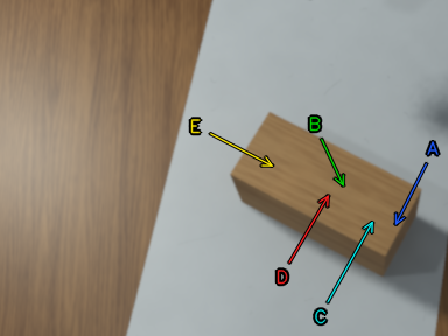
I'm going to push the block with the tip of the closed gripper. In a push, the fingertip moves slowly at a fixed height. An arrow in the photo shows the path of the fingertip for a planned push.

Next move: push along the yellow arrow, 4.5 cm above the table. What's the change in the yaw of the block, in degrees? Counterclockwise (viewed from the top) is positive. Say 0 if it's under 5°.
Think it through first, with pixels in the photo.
The push goes from (210, 133) to (271, 165).
In the photo, it goes mostly right.
The center of mass is at (327, 195).
The push's line passes through the center of mass.
Pushing right, through the center of mass, slides it with almost no turn.
Answer: 0
